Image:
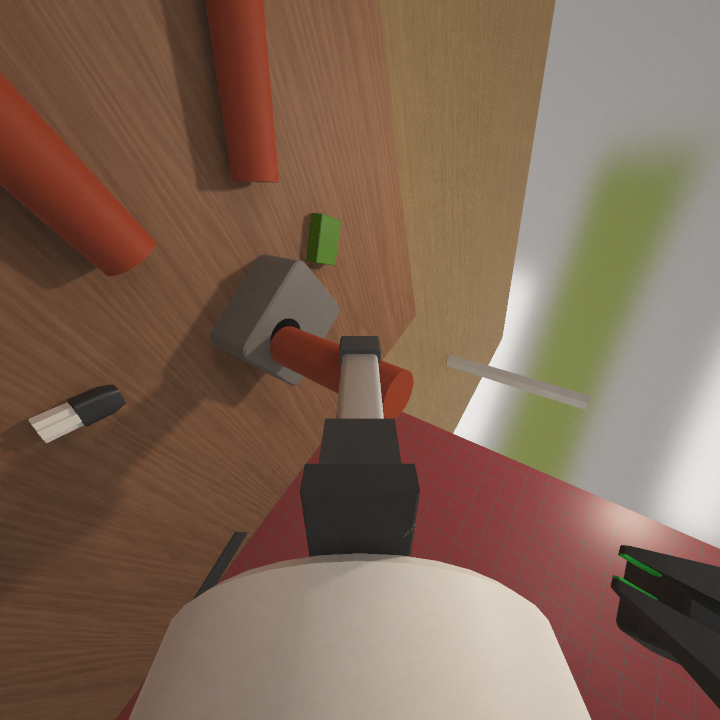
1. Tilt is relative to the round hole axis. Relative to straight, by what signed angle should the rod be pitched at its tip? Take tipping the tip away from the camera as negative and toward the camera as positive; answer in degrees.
+4°
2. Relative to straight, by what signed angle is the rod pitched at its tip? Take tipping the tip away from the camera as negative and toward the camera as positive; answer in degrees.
-4°
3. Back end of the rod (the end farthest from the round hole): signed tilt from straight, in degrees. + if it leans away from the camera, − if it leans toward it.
-4°
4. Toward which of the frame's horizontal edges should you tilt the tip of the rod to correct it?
Toward the bottom edge
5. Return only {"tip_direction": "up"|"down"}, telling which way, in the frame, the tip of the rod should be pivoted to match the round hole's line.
{"tip_direction": "down"}
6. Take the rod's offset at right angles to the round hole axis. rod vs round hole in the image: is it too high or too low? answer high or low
low
